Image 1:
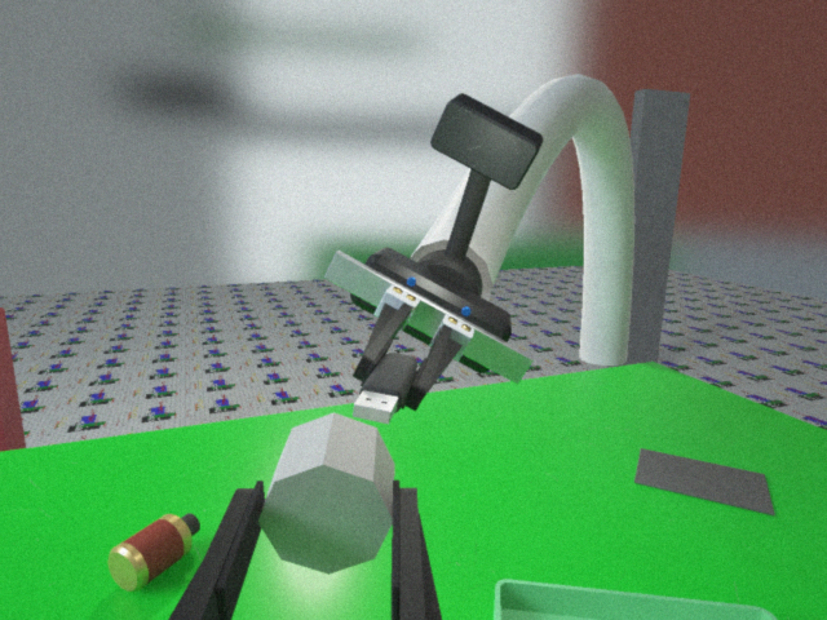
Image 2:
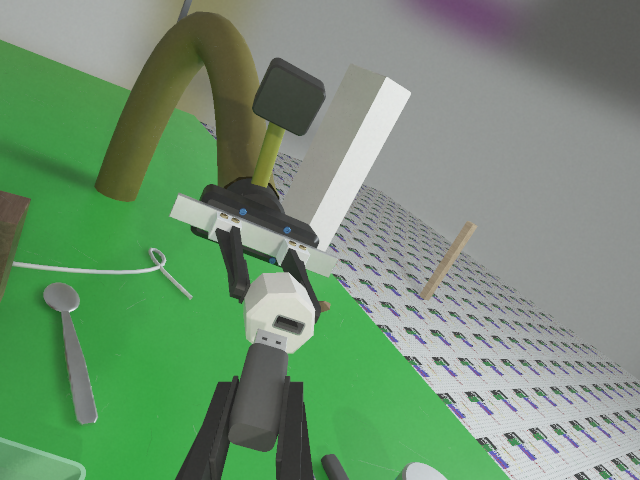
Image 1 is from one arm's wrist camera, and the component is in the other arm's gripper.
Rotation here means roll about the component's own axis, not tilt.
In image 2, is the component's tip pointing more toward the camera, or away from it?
Away

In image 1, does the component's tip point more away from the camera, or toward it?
Toward

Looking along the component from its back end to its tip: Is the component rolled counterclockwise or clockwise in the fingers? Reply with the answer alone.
Clockwise
